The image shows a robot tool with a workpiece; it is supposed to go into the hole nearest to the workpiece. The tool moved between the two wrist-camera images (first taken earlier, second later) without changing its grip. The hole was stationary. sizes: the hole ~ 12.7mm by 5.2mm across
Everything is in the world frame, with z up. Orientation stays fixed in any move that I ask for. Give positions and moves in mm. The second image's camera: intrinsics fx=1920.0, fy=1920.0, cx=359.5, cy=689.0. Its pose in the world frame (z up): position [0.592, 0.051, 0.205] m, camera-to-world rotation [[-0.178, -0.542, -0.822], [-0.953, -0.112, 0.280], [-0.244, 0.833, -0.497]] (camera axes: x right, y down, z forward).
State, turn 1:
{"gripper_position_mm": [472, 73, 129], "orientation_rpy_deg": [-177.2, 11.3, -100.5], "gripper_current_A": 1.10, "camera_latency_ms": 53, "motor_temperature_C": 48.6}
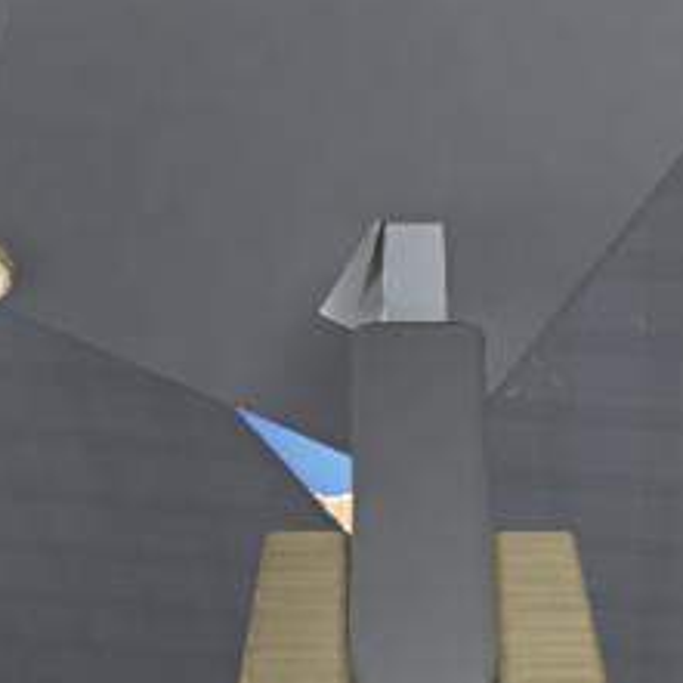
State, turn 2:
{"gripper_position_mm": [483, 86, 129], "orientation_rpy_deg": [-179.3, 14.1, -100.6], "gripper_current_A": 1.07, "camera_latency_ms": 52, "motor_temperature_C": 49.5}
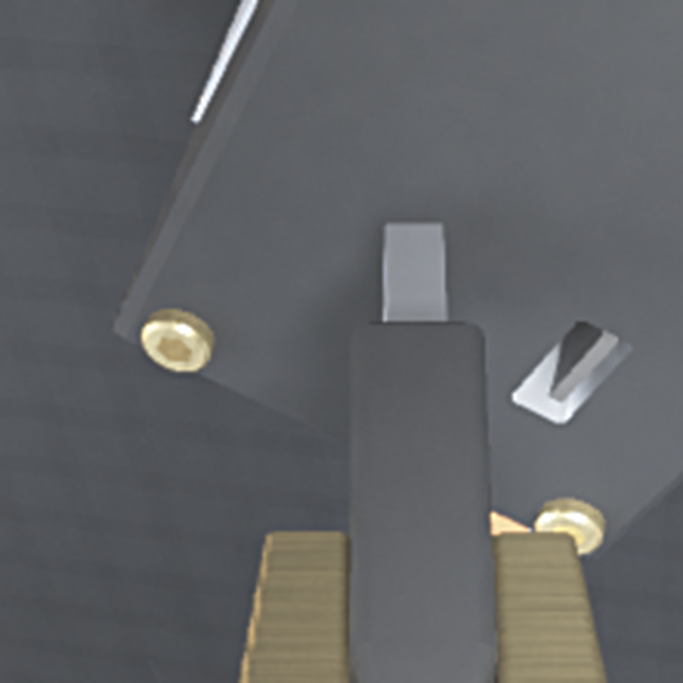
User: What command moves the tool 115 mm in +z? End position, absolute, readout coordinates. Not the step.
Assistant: [483, 86, 244]
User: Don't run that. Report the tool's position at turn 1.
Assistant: [472, 73, 129]
